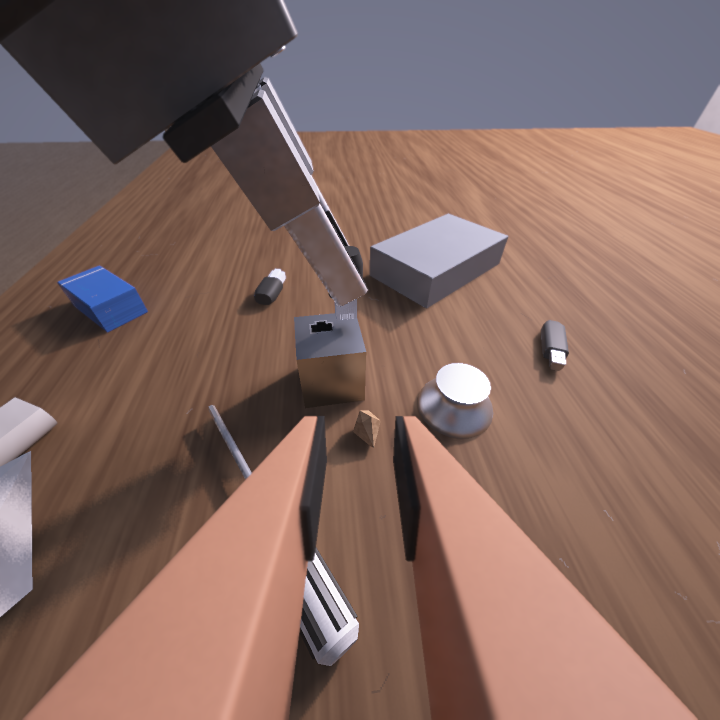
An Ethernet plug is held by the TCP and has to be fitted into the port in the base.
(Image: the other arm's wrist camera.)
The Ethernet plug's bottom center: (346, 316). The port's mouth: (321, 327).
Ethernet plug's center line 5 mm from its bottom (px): (345, 308)
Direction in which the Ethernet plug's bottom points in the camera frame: [-0.01, 0.70, 0.71]
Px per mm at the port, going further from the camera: 1.1
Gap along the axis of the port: 6.2 mm
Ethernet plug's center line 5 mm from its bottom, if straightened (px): (345, 308)
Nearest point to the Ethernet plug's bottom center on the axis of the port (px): (321, 319)
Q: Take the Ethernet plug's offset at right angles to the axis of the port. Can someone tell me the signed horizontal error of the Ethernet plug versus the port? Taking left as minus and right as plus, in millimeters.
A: +14.1 mm
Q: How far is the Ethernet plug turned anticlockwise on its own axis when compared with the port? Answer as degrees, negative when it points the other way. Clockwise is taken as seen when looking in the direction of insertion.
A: -1
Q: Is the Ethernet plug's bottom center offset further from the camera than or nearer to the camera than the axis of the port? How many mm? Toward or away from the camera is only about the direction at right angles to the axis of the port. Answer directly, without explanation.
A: 1.7 mm further
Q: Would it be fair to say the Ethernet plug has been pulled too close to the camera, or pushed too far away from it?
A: pushed
